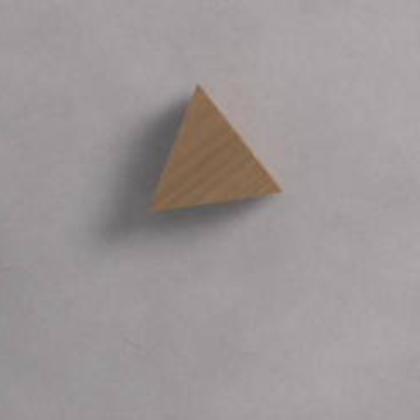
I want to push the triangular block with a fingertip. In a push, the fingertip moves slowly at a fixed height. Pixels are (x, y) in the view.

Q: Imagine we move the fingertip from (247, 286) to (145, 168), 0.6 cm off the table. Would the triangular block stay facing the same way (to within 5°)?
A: No.
